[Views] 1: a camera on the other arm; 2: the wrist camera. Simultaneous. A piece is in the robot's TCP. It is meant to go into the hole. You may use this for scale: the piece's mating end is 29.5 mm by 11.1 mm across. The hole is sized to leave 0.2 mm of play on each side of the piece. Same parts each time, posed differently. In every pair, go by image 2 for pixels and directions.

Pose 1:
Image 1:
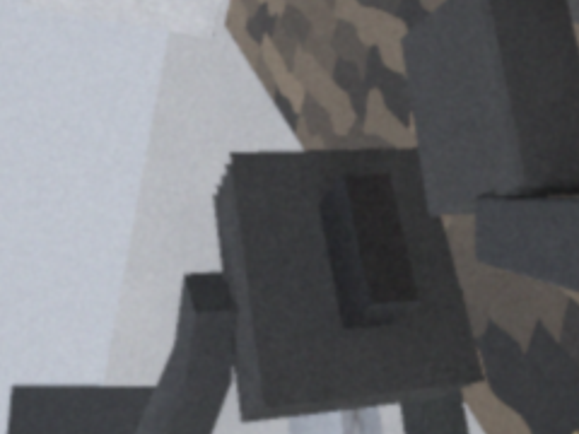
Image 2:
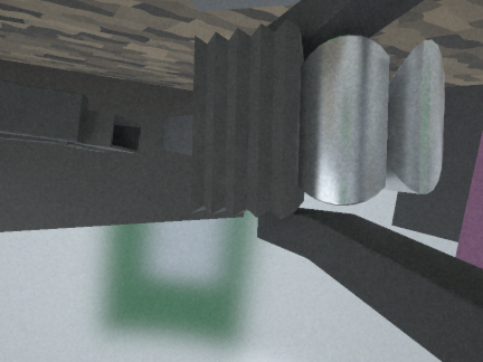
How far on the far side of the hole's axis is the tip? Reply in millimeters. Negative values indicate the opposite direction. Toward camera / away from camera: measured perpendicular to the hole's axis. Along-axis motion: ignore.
-14
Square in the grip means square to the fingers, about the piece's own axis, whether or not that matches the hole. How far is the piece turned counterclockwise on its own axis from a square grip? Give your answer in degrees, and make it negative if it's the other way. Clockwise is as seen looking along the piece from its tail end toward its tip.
0
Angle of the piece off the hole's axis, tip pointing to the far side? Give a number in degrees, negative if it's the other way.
9
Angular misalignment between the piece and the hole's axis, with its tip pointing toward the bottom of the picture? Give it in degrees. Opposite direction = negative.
7
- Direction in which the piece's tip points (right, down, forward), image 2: [-0.90, -0.02, 0.43]

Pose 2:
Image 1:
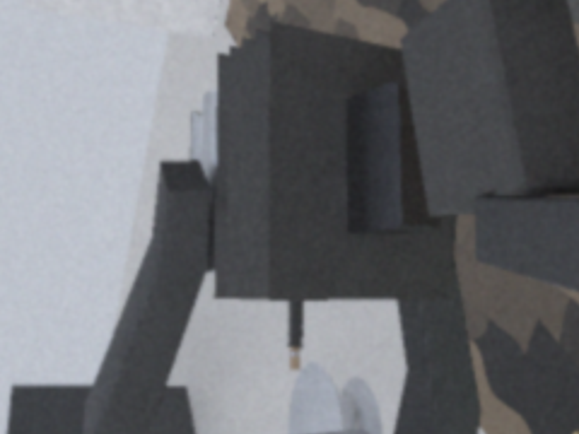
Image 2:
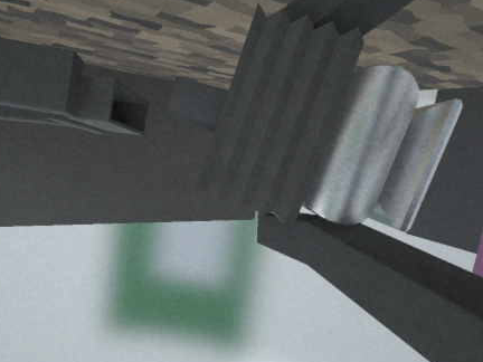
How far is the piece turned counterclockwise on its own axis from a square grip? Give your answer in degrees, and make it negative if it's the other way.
4
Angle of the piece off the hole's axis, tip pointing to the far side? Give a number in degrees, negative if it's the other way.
-7
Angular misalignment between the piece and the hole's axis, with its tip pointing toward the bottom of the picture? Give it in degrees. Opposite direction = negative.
-11
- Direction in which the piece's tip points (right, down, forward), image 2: [-0.94, -0.32, 0.14]

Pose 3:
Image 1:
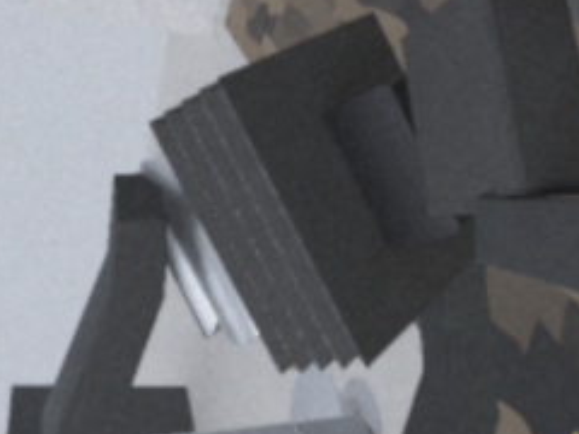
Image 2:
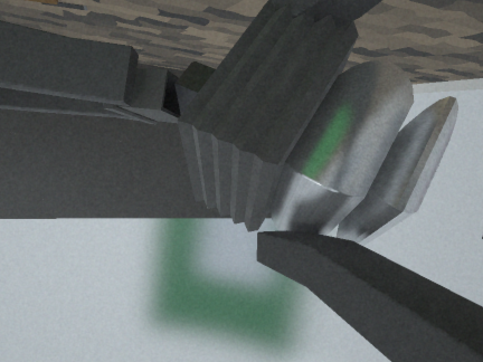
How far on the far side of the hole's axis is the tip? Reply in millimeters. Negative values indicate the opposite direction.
-3
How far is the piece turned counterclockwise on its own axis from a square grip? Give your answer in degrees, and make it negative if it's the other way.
-28
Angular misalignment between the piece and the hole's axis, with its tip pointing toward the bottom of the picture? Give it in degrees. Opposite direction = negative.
-17
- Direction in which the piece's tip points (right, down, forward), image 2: [-0.80, -0.46, 0.37]

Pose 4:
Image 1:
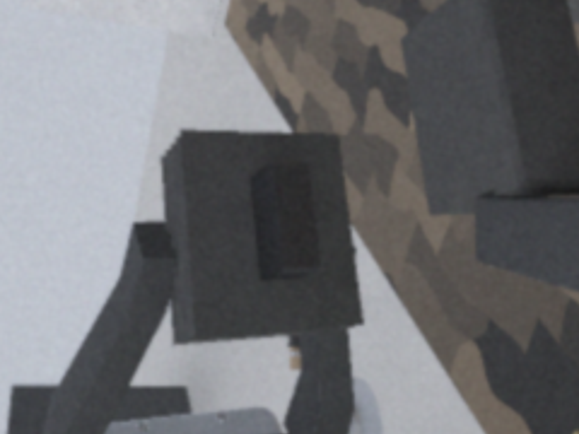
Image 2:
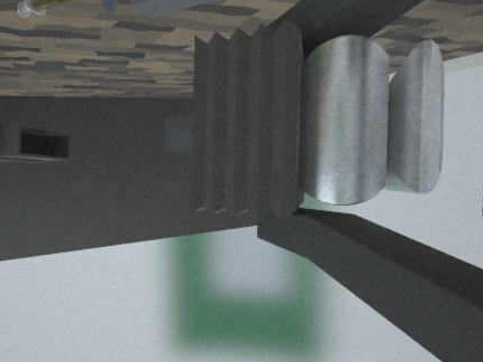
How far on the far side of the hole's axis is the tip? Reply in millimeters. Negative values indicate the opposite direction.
0
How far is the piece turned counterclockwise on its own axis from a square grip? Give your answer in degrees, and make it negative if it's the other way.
0
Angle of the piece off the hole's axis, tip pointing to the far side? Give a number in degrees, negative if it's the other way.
0
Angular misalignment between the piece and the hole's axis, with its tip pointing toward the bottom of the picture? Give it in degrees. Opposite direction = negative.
0
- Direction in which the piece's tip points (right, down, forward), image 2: [-0.90, -0.02, 0.43]

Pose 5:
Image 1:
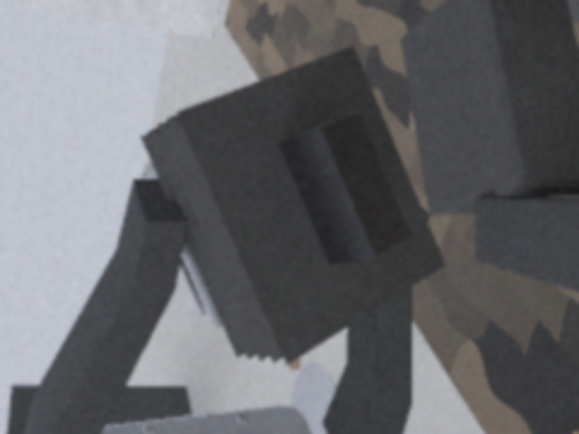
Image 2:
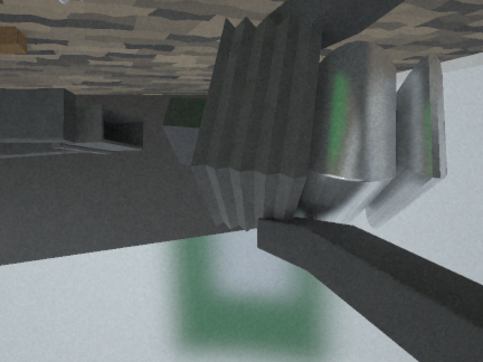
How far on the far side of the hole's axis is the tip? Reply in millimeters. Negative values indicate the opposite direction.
-4
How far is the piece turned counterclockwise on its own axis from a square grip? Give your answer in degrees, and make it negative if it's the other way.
-23
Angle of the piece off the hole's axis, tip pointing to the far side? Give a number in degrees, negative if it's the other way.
-6
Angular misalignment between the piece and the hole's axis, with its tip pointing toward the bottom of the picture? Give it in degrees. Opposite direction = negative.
-7
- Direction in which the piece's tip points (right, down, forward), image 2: [-0.94, -0.13, 0.33]
